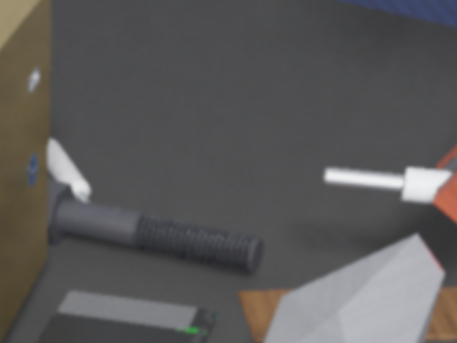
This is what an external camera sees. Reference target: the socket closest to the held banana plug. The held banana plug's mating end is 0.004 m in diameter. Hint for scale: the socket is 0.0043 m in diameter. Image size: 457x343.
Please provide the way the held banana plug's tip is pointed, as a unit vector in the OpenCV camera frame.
[-0.97, -0.13, 0.21]
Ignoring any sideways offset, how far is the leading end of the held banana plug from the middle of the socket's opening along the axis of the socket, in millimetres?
69 mm
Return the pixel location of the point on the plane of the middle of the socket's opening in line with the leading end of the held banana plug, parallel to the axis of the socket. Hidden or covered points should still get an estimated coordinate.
[33, 150]
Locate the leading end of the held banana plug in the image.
[324, 176]
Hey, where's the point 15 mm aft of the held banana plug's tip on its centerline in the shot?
[391, 183]
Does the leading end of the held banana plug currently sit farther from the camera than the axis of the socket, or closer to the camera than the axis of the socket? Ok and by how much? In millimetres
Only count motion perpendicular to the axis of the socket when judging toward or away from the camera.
Hard to tell from this view: somewhere between 8 mm closer and 3 mm farther. A closer look or another angle would help.
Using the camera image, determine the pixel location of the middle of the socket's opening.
[32, 170]
